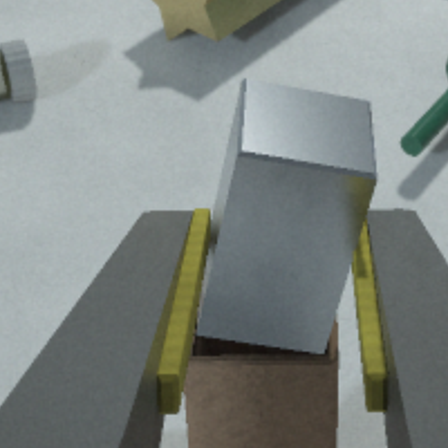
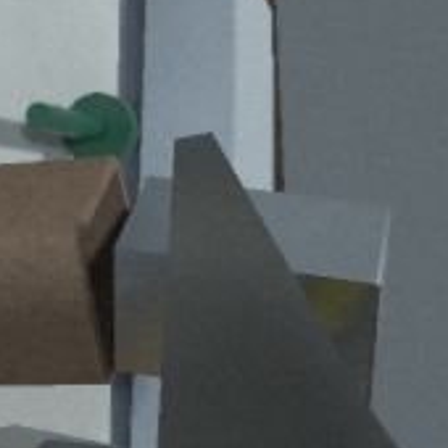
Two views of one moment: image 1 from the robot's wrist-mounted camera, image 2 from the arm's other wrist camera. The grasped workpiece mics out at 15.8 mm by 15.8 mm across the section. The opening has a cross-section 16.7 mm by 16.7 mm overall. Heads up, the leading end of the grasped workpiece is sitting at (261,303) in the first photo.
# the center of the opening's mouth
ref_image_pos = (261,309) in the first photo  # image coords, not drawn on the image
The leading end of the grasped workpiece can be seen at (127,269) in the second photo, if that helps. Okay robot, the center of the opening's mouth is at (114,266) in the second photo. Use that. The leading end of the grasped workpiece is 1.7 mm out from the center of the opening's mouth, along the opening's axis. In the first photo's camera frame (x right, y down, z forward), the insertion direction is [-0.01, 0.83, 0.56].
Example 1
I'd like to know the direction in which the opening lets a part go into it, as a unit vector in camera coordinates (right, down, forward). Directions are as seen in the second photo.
[-0.94, 0.10, 0.33]
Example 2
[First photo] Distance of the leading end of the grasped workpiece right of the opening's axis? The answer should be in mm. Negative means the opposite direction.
-0.1
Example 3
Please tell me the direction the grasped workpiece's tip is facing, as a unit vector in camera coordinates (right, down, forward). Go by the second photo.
[-0.96, -0.10, 0.26]
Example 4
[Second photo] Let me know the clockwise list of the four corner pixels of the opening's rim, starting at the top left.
(117,166), (145,289), (112,372), (79,240)
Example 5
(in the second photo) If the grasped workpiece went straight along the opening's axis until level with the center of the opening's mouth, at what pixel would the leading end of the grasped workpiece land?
(112,270)
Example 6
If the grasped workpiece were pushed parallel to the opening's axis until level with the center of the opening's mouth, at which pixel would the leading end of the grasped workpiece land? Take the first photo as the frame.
(261,313)
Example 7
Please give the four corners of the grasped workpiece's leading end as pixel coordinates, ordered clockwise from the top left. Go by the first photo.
(206,256), (317,274), (318,353), (199,335)
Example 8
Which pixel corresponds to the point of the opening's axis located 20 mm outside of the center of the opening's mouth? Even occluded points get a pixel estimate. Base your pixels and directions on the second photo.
(289,258)
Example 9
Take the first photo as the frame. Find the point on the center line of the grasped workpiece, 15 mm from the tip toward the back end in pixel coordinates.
(285,212)
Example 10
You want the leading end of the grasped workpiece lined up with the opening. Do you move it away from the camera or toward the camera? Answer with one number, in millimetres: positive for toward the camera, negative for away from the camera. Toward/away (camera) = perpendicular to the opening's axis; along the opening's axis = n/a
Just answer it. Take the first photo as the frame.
-0.9
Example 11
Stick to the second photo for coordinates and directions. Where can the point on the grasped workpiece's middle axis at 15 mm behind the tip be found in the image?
(260,289)
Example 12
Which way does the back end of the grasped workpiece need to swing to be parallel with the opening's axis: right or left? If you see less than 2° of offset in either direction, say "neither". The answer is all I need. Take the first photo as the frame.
Left
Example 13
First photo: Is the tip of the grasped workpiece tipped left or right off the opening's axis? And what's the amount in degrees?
12.2° left
